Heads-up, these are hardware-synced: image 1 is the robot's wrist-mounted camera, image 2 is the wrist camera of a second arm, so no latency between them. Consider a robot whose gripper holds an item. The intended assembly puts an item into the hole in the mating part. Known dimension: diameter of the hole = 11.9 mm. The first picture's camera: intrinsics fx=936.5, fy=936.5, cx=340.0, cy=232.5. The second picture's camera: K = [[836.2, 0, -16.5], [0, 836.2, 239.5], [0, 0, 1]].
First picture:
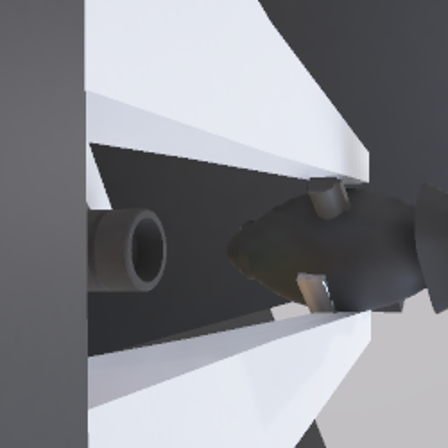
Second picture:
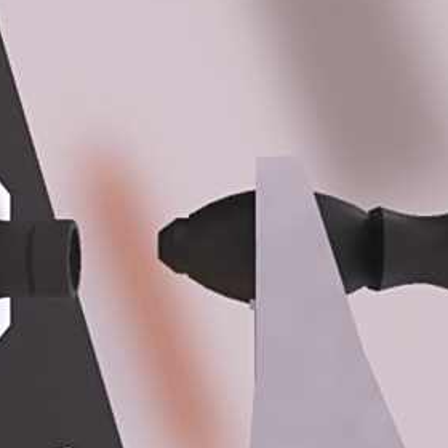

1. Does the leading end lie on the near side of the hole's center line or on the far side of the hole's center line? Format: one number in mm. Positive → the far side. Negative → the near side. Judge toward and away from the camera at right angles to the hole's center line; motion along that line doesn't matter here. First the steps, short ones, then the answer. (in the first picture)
The first picture: leading end at (234, 249), hole at (147, 250)
The second picture: leading end at (158, 245), hole at (74, 259)
Let g be the gap along the axis, d the offset away from the first picture's camera, and s the offset downward in the first picture
s ≈ 0.1 mm
In the first picture it looks 15.4 mm out along the axis: 0.87 g + 0.48 d = 15.4
In the second picture it looks -2.6 mm across the axis (down is positive): -0.67 d + 0.75 s = -2.6
Solving: g = 15.5 mm, d = 4.0 mm
So: 4.0

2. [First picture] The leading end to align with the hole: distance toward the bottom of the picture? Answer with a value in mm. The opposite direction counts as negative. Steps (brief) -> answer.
Leading end at (234, 249), hole at (147, 250)
Gap along the axis ≈ 15.4 mm
Pushed straight in, it lands at (158, 250)
Its miss has a component of 0.6 px toward the bottom of the picture
Scale that way ≈ 5.42 px/mm
Offset = 0.6 / 5.42 = 0.1 mm
So: -0.1
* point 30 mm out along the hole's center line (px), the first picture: (302, 248)
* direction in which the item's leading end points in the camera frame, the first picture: [-0.94, 0.01, 0.33]
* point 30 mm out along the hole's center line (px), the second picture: (240, 258)
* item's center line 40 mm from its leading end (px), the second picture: (393, 249)
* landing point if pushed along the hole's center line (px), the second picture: (77, 245)
